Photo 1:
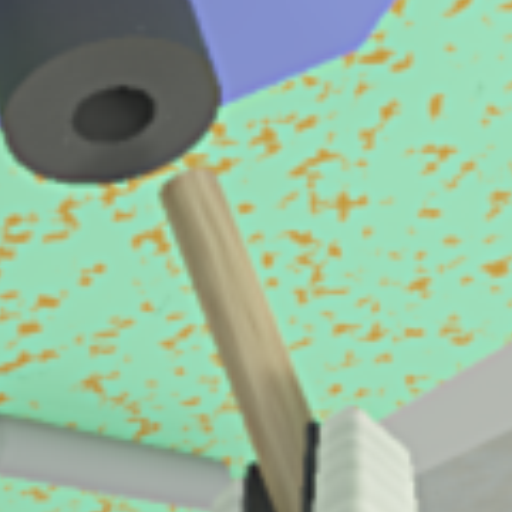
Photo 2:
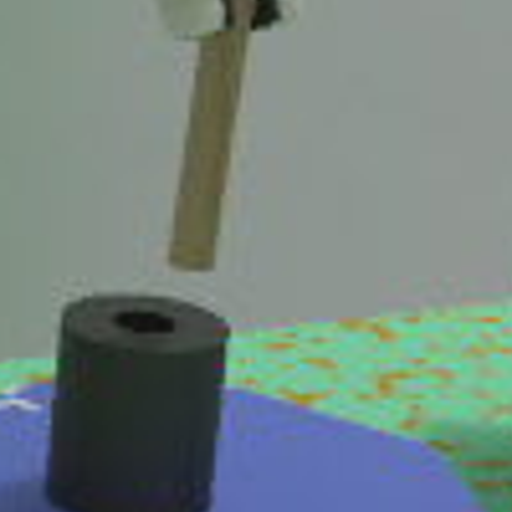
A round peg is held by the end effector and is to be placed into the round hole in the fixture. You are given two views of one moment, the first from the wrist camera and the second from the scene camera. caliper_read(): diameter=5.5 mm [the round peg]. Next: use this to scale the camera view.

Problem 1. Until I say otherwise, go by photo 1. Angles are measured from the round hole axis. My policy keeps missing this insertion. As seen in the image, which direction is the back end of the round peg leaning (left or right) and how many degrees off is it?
Right, 2.5 degrees

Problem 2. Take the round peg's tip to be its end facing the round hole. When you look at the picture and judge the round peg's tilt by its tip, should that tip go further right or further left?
The tip should go further right.

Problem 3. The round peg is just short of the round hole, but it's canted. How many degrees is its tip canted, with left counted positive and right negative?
+2.5°

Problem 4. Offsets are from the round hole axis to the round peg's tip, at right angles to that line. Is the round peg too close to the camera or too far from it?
Too far

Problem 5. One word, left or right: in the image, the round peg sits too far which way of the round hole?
right

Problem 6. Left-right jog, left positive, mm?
4.3 mm

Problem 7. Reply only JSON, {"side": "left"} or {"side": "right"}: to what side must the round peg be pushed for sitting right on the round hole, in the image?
{"side": "left"}
